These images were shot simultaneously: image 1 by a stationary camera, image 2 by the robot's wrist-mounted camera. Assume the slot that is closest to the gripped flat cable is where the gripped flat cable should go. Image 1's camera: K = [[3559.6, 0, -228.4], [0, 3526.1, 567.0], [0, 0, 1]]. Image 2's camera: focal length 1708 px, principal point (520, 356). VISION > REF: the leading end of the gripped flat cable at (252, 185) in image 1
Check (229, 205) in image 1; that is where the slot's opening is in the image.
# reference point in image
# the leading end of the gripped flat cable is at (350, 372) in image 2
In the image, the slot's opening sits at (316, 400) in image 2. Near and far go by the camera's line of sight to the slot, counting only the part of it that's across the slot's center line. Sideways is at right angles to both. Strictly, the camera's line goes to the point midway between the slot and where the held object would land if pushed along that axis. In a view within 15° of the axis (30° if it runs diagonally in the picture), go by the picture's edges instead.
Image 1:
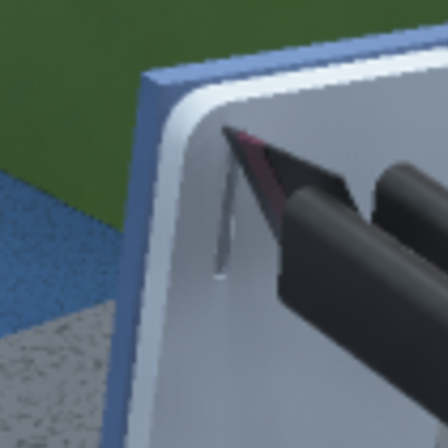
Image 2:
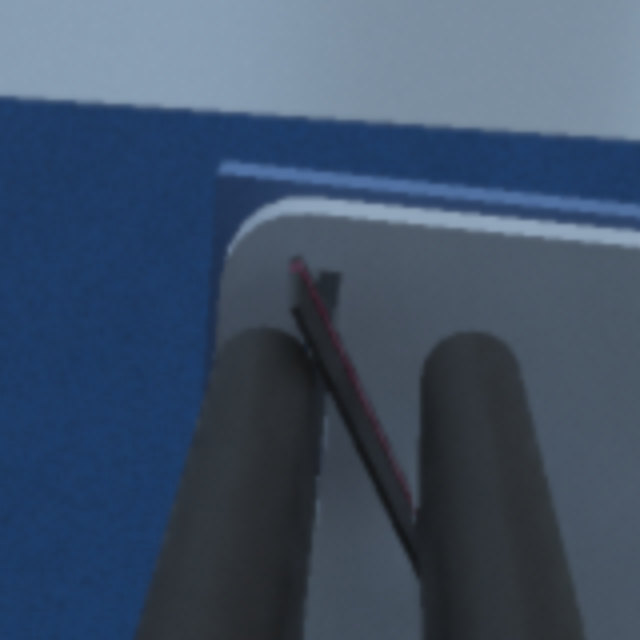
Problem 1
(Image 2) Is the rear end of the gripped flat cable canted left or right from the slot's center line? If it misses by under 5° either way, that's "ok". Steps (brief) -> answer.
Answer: Leading end at (350, 372)
20 mm back along its center line: (356, 422)
If it were straight, that would be at (346, 454)
The difference has a component of 8.1 px right
At about 12.83 px/mm, that's 8.1 / 12.83 = 0.6 mm
Its rear end leans asin(0.6 / 20) = 2° that way, so its leading end points left
=> ok
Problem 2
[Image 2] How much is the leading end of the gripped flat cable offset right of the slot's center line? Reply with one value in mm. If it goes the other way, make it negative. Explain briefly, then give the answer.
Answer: Leading end at (350, 372), slot at (316, 400)
Gap along the axis ≈ 1.3 mm
Pushed straight in, it lands at (350, 367)
Its miss has a component of 31.9 px right
Scale that way ≈ 11.12 px/mm
Offset = 31.9 / 11.12 = 2.9 mm
=> +2.9
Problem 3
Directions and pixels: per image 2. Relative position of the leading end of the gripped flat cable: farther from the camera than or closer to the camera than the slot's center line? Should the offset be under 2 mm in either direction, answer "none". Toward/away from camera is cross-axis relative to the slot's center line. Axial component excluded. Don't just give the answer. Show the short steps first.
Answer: Image 2: leading end at (350, 372), slot at (316, 400)
Image 1: leading end at (252, 185), slot at (229, 205)
Let g be the gap along the axis, d the offset away from image 2's camera, and s the offset to the right in image 2
s ≈ 2.9 mm
In image 2 it looks -2.8 mm out along the axis: 0.34 g + 0.94 d - 0.03 s = -2.8
In image 1 it looks 1.0 mm out along the axis: 0.68 g + 0.46 d + 0.58 s = 1.0
Solving: g = 1.3 mm, d = -3.3 mm
=> Closer
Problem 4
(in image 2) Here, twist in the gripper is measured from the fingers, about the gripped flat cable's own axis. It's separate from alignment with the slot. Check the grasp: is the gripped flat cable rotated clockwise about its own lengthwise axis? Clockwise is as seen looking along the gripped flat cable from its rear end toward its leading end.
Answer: No
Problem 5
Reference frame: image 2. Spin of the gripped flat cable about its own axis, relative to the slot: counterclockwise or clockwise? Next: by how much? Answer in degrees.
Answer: Counterclockwise, 30°
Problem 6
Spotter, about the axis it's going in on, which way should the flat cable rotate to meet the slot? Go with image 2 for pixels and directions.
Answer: Clockwise
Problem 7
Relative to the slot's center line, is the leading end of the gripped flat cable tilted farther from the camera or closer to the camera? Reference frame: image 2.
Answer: Farther
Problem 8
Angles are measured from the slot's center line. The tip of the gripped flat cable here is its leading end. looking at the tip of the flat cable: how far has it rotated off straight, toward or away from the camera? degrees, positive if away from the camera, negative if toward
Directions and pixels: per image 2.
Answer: +8°
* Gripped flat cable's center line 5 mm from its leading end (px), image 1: (272, 194)
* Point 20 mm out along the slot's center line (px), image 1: (305, 259)
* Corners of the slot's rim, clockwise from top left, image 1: (233, 133), (243, 131), (225, 275), (214, 277)
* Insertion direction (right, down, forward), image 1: [-0.45, -0.48, 0.75]
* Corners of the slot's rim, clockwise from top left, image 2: (317, 273), (338, 275), (314, 521), (294, 519)
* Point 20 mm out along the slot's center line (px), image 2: (307, 485)
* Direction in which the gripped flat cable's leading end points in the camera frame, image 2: [-0.12, -0.19, 0.97]
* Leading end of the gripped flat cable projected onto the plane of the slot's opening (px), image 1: (247, 181)
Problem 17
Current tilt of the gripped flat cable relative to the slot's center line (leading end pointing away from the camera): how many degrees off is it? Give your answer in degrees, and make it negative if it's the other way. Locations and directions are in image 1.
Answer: +3
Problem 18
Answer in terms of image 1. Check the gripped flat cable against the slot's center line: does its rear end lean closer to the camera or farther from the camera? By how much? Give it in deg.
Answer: Closer, 3°
